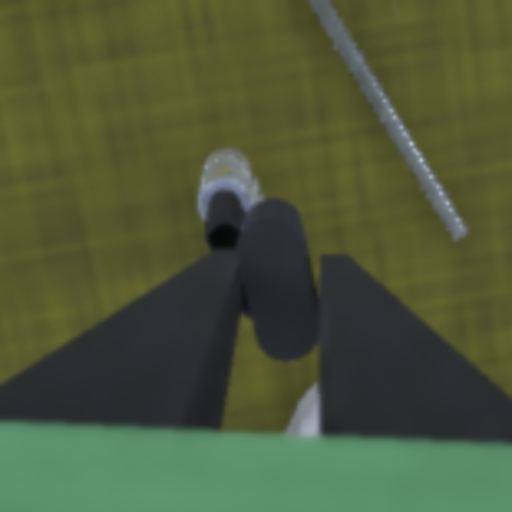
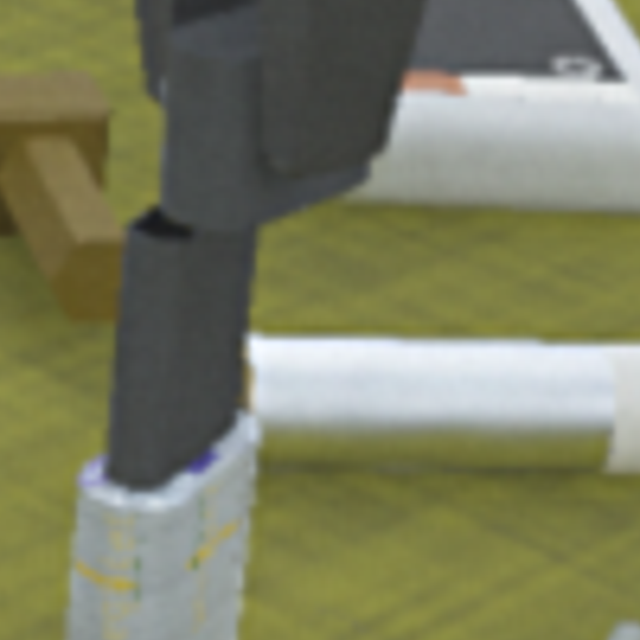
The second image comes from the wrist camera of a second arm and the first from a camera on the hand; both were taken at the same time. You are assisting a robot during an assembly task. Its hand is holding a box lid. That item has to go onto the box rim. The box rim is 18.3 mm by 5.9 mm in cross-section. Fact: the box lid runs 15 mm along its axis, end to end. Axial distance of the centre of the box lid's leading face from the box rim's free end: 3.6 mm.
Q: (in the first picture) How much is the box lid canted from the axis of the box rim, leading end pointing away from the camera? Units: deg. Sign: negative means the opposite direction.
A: 0
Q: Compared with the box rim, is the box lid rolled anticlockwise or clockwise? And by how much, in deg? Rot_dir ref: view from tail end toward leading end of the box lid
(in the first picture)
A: 12° clockwise
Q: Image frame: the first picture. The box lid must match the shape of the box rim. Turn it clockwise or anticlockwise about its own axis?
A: Anticlockwise
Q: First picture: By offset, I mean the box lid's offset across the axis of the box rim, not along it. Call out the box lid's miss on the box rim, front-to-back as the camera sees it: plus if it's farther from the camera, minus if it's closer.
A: -1.2 mm
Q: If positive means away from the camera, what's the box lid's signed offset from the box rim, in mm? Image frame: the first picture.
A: -1.2 mm
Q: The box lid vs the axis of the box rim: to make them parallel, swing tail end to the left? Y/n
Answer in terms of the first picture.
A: No
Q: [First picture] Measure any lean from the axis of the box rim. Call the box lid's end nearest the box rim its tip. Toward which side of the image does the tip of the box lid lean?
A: Right
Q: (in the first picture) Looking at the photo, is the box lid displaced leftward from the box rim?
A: No
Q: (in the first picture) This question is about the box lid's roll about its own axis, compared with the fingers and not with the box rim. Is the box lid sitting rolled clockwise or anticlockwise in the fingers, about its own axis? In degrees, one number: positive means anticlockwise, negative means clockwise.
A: 14
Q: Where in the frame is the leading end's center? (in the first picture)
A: x=281, y=264
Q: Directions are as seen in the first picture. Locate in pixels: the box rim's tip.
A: x=238, y=268
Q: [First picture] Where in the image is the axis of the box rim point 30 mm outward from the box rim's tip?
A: x=238, y=328
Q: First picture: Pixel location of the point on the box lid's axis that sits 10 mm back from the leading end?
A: x=279, y=282
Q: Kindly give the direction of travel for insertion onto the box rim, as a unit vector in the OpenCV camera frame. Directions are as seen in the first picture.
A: [-0.08, -0.24, 0.97]
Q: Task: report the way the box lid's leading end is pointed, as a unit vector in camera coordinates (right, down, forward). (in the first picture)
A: [-0.01, -0.24, 0.97]
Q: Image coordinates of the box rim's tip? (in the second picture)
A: x=196, y=205
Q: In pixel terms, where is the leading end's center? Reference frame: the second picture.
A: x=266, y=193
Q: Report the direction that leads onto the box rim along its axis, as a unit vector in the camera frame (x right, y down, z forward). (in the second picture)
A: [-0.10, 0.90, 0.43]
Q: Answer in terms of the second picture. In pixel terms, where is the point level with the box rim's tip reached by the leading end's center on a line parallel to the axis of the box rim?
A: x=261, y=232
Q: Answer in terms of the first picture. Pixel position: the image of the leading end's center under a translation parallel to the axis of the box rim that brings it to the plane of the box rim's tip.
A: x=280, y=258
